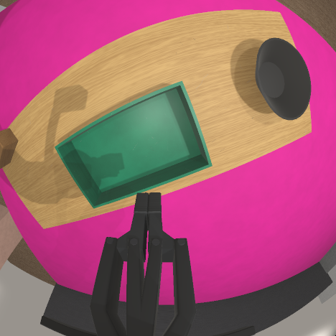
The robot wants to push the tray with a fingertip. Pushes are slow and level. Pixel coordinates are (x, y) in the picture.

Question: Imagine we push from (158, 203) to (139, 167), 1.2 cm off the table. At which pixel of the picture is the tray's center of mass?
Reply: (131, 148)

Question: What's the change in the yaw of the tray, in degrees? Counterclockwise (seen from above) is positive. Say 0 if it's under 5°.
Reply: 0
